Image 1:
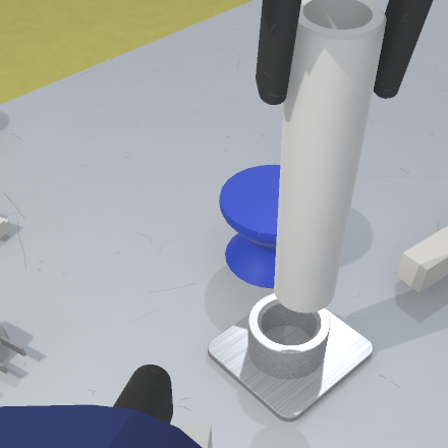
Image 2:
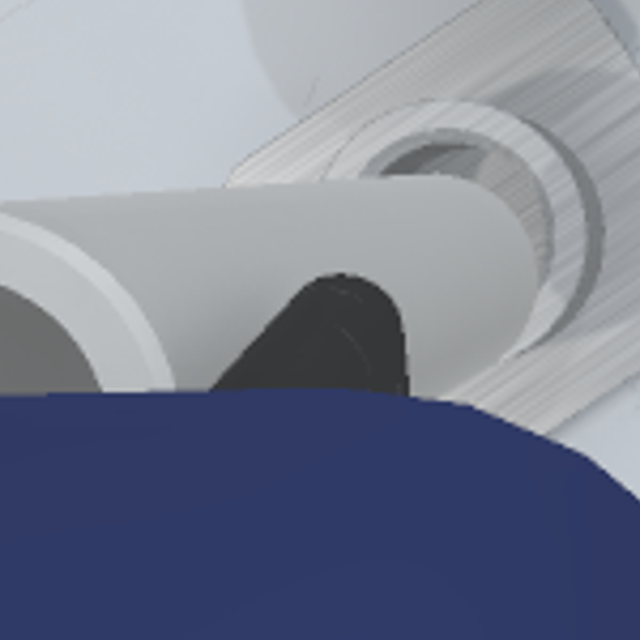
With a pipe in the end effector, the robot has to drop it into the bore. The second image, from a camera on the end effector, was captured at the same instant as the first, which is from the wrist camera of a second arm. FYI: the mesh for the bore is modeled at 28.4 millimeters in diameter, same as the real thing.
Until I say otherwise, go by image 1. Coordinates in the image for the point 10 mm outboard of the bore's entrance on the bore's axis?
(290, 307)
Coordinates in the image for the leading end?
(304, 289)
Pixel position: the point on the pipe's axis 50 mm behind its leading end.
(314, 201)
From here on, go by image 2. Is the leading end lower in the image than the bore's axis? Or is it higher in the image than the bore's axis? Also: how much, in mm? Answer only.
lower, 5.5 mm
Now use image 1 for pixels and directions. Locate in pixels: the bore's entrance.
(289, 320)
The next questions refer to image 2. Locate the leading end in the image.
(433, 278)
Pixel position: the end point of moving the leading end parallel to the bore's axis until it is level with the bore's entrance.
(475, 272)
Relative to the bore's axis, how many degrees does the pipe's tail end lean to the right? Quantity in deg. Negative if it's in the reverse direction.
-1
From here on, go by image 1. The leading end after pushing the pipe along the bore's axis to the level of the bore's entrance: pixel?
(299, 328)
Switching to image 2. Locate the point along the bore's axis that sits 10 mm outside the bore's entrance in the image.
(432, 236)
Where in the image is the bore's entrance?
(448, 235)
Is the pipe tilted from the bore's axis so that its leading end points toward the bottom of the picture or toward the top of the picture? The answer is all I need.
up
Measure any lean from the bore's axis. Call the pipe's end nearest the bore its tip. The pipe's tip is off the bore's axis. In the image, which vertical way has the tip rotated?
Up
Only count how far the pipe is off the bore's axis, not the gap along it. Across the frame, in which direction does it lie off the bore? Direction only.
right
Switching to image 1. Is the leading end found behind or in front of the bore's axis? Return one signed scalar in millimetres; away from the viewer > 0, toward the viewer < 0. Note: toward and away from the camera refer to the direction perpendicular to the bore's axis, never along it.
-4.1
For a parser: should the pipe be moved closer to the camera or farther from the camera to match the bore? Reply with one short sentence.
It should be moved farther from the camera.
